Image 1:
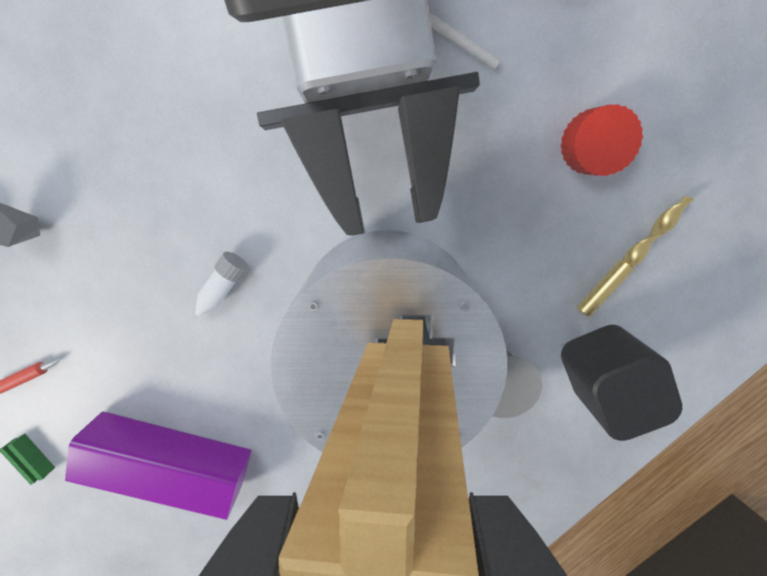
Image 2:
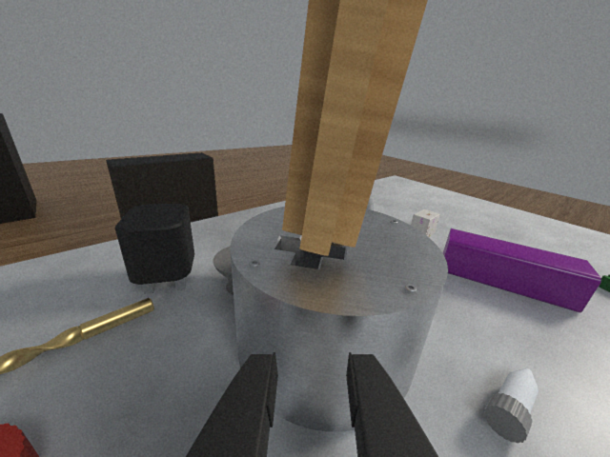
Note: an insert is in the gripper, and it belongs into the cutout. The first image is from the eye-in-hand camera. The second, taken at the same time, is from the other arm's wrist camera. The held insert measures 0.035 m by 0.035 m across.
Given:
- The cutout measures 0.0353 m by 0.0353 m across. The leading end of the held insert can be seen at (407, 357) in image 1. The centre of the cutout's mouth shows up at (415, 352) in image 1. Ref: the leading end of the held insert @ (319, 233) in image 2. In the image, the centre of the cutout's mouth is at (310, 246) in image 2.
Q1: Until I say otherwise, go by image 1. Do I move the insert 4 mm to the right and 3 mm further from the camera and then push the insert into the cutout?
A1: No. Swing the insert's rear end 5° to the right and 6° further from the camera, pivoting on its tip. Then make that move, and guide it straight in.
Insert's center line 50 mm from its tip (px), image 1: (399, 415)
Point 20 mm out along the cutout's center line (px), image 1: (419, 373)
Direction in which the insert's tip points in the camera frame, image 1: [0.11, -0.22, 0.97]
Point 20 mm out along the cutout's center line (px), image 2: (313, 211)
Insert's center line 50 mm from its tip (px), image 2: (341, 129)
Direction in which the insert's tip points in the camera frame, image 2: [-0.15, 0.85, 0.51]
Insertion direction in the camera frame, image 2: [-0.06, 0.91, 0.42]
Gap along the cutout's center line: 10 mm
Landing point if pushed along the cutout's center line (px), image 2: (318, 250)
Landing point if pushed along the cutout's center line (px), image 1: (406, 347)
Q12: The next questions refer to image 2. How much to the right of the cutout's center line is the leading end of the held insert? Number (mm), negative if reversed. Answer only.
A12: 4
